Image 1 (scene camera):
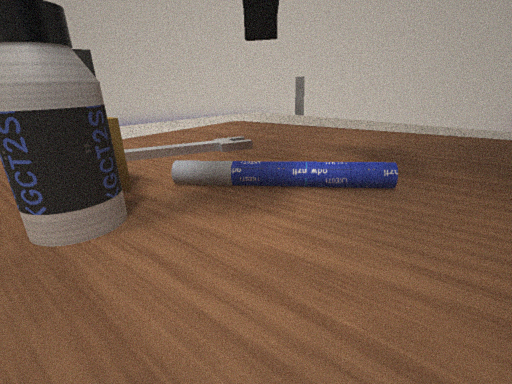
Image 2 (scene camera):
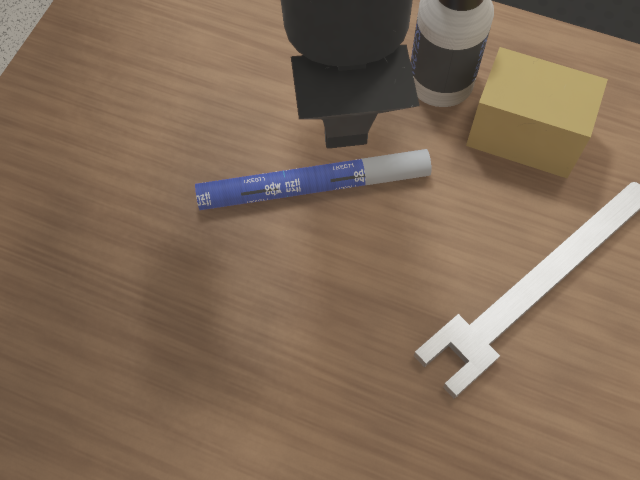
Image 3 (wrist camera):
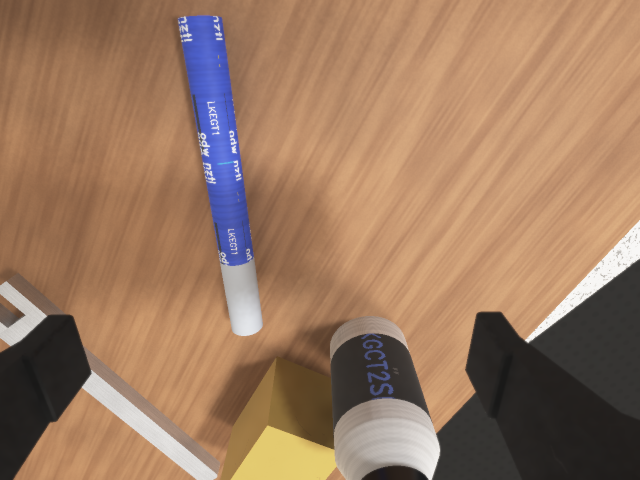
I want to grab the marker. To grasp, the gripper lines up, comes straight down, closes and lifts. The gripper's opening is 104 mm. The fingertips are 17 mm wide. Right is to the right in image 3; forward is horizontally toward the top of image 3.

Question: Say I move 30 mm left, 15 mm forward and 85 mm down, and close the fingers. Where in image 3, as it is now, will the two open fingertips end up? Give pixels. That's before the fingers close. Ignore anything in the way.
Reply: [112, 194] and [341, 193]

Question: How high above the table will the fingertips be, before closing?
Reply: 5 mm

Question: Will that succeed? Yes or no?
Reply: Yes
